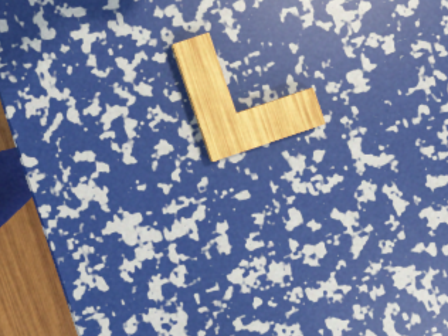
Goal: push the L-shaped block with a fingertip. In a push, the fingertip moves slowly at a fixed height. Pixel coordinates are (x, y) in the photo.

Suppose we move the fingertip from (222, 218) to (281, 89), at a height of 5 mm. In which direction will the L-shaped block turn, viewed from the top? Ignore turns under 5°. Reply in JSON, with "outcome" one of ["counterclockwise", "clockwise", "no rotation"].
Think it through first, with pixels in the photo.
In the photo, it goes mostly up.
The center of mass is at (236, 105).
The push's line passes right of the center of mass.
Pushing up, right of the center of mass, turns it counterclockwise.
Answer: {"outcome": "counterclockwise"}
